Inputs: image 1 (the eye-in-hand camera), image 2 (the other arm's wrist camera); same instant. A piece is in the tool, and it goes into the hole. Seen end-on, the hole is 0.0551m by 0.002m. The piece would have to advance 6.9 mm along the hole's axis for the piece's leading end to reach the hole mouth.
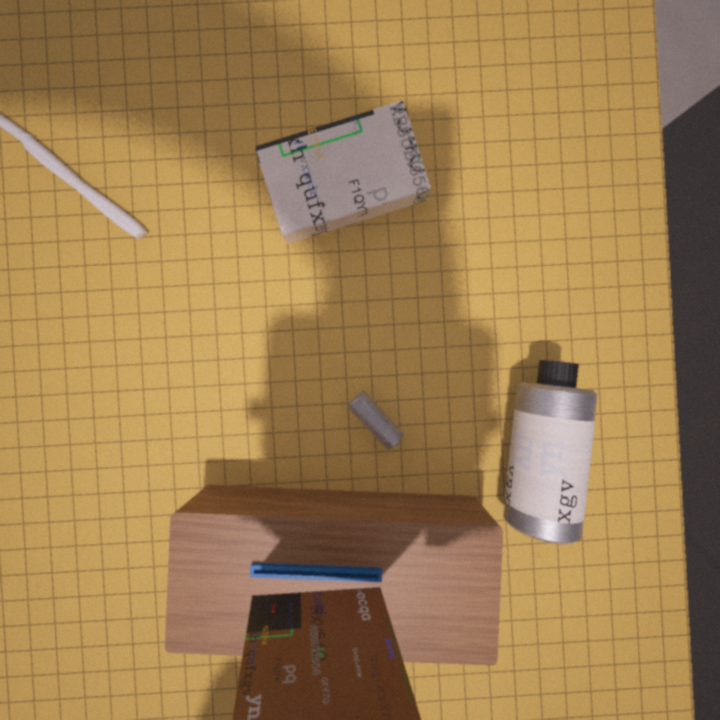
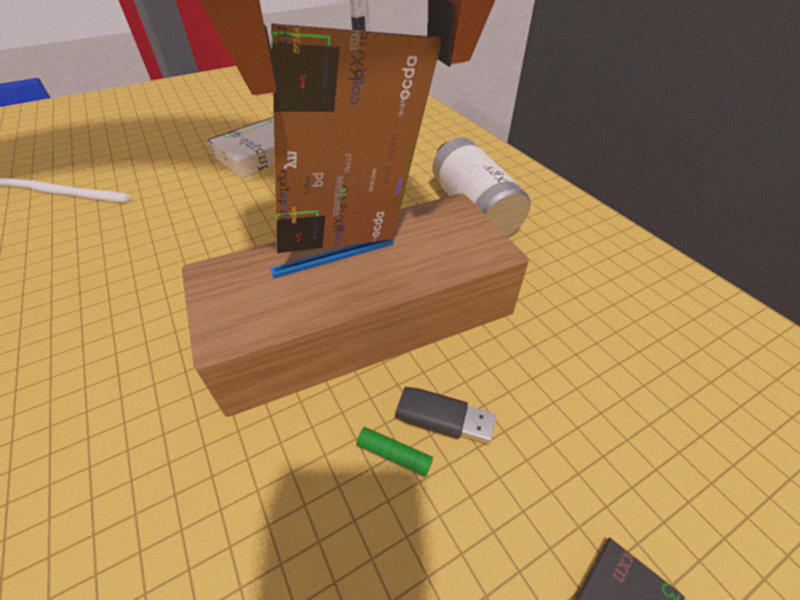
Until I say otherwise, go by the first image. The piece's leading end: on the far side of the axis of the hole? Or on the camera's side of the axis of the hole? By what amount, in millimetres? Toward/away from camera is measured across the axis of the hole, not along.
3.0 mm to the far side
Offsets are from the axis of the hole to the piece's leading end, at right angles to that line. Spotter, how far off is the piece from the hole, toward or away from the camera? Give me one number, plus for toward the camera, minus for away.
-3.0 mm
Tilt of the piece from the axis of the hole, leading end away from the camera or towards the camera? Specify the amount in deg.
5 deg towards
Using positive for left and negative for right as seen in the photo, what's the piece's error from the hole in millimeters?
-2.1 mm
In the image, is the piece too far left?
No
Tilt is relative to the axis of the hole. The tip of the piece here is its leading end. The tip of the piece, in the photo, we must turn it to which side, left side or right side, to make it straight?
right
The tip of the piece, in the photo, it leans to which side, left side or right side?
left
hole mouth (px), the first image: [316, 574]
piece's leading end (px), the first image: [318, 591]
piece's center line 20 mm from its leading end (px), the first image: [321, 631]
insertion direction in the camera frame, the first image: [-0.01, 0.00, 1.00]
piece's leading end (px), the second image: [338, 245]
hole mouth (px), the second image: [333, 254]
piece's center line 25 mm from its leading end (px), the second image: [343, 199]
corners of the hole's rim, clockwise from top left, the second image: [275, 268], [387, 237], [388, 240], [276, 271]
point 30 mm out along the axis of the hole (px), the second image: [325, 198]
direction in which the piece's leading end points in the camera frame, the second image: [-0.19, 0.65, 0.74]
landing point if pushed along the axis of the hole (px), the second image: [339, 257]
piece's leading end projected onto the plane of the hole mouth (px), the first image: [319, 581]
